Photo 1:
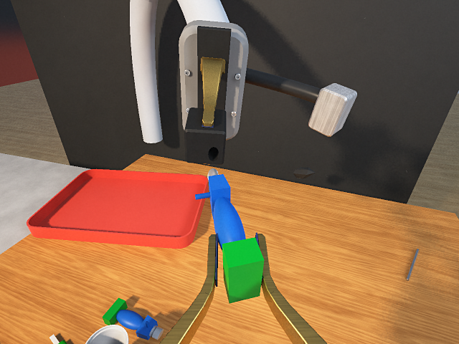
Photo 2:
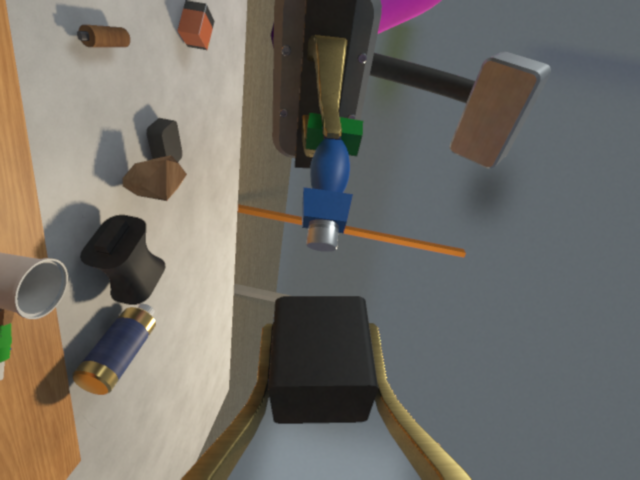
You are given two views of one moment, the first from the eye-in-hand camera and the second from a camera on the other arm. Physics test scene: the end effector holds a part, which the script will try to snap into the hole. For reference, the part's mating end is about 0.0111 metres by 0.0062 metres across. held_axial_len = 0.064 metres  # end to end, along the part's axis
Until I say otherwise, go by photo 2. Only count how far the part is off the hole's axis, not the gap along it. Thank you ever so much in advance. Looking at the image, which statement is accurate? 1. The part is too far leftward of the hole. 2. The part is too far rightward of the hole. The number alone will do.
2
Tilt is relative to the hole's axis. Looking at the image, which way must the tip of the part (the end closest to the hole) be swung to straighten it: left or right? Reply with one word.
right
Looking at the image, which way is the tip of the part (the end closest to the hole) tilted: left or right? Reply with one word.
left
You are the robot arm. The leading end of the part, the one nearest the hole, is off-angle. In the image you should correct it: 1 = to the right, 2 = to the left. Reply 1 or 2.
1
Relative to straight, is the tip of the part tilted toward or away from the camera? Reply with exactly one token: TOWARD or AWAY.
AWAY
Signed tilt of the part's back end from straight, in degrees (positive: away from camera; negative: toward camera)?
-12°
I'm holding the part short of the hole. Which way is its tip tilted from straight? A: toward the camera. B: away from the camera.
B
